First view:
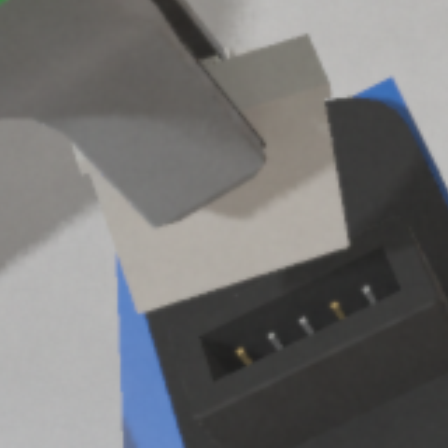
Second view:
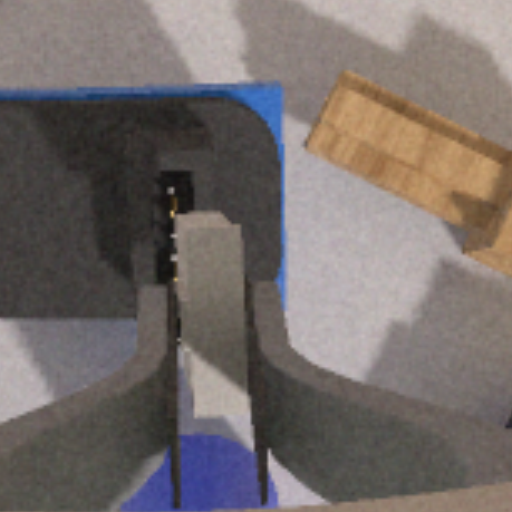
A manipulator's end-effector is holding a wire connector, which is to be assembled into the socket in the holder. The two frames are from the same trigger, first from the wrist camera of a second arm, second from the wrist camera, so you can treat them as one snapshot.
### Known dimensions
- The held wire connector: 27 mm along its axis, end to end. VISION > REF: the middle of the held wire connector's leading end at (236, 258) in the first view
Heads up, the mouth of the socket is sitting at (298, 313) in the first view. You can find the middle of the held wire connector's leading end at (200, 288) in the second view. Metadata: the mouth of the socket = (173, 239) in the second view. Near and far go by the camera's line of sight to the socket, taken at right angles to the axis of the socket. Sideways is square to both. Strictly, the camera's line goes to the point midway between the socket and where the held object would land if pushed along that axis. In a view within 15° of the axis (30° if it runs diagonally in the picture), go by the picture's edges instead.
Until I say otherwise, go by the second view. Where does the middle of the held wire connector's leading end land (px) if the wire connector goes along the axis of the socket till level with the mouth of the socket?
(198, 247)
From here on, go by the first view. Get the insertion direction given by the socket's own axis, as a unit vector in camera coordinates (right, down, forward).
[0.36, 0.58, 0.73]
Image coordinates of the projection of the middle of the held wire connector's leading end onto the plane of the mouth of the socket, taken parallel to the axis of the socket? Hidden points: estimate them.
(295, 345)
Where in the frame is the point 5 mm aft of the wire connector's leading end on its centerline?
(228, 230)
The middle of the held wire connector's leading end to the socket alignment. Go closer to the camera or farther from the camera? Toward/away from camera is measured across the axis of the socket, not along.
Farther
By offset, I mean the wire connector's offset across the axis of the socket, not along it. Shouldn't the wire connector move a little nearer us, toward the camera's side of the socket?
No
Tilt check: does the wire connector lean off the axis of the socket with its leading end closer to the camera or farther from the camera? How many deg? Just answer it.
7° farther
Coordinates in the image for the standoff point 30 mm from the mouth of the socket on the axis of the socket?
(196, 160)
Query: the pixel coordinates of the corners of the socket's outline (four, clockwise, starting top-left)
(198, 336), (382, 246), (401, 290), (213, 382)
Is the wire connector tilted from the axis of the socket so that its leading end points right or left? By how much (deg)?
12° left
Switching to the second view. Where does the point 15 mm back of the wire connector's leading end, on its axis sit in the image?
(209, 306)
